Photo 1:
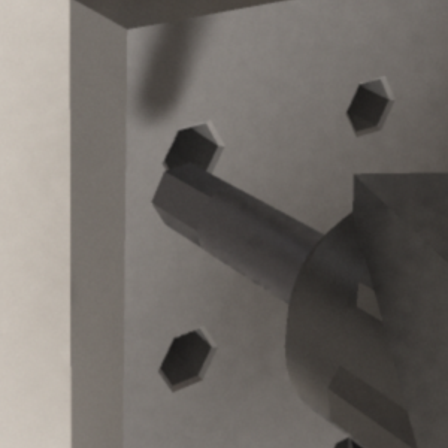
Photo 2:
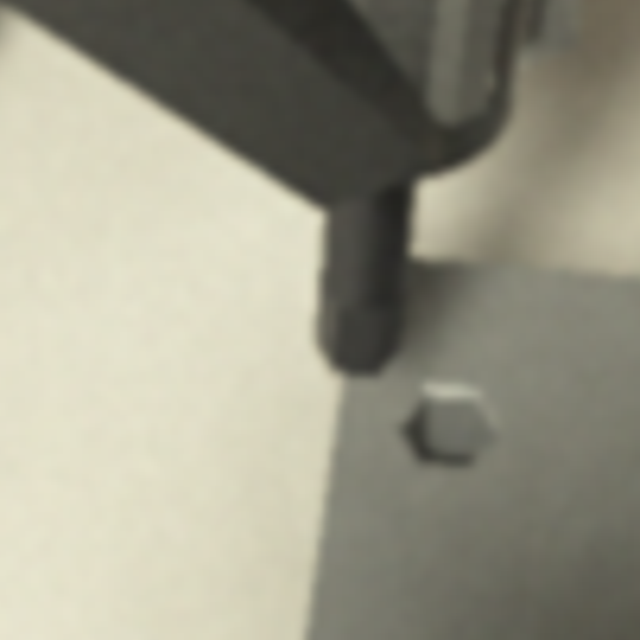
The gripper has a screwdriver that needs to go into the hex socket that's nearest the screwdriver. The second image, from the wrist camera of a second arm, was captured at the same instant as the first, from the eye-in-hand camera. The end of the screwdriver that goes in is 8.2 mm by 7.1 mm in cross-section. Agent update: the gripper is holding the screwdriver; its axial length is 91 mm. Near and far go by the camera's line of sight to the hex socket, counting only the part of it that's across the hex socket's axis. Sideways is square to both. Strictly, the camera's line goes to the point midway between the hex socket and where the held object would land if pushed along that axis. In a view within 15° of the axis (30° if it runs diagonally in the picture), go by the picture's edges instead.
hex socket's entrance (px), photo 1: (194, 154)
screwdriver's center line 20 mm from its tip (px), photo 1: (281, 254)
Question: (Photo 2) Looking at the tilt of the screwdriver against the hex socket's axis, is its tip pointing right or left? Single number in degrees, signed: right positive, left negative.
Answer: -3
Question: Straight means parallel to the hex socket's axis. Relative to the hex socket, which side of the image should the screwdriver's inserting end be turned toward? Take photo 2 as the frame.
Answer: Right
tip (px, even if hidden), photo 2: (356, 350)
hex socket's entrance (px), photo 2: (448, 426)
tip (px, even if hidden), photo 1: (175, 192)
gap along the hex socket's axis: 0.0092 m
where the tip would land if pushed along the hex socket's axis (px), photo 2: (356, 410)
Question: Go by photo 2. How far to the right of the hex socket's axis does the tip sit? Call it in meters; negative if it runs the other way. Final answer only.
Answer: -0.0088
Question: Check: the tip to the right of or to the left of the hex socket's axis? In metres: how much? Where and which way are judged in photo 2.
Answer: 0.0088 m left
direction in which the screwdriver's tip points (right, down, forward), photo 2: [-0.05, 0.51, 0.86]
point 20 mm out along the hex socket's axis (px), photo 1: (285, 217)
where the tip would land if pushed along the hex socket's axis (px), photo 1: (138, 163)
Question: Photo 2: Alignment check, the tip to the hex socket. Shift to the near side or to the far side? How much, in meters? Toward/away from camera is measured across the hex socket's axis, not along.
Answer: 0.0016 m to the near side
